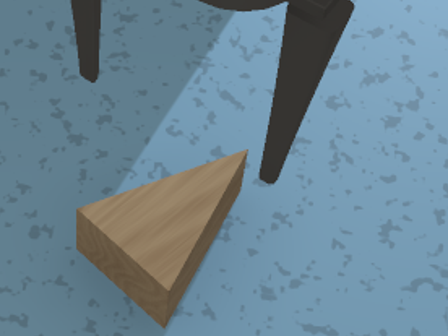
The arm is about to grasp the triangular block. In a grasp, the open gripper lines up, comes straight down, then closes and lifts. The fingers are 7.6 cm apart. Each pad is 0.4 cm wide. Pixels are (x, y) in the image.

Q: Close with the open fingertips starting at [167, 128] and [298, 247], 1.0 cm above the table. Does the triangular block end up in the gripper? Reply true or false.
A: true
